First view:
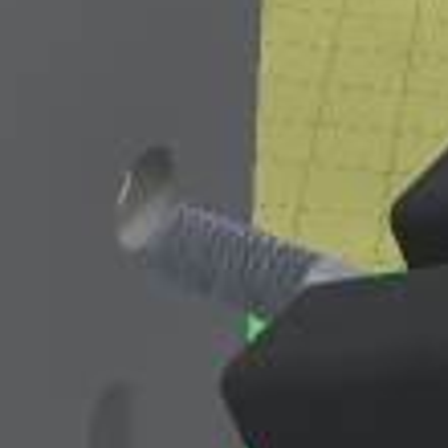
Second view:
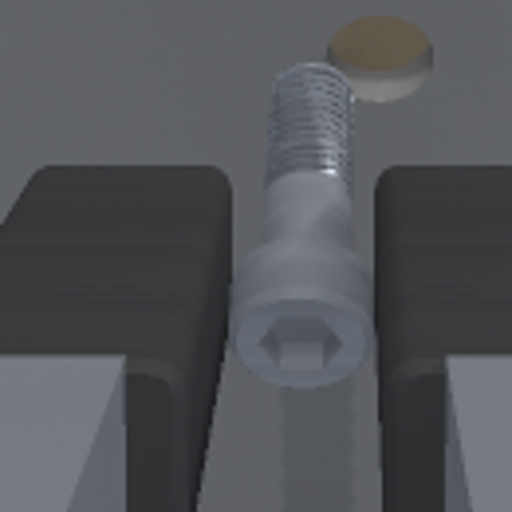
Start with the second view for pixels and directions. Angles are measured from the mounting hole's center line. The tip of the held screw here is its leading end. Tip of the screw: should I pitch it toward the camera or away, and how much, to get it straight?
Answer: Away, 2°
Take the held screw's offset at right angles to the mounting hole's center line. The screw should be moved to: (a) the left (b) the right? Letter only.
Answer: b
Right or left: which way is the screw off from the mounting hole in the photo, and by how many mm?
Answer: Left, 4.0 mm
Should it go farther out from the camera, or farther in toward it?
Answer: Farther out from the camera, 0.8 mm.
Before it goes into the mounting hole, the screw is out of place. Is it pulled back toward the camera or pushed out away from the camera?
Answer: Pulled back
